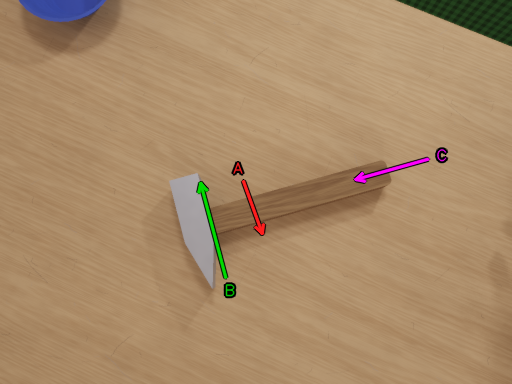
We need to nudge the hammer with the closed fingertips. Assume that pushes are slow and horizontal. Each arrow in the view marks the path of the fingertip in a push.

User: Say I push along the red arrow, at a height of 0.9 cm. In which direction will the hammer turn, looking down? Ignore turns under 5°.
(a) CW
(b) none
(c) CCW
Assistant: a
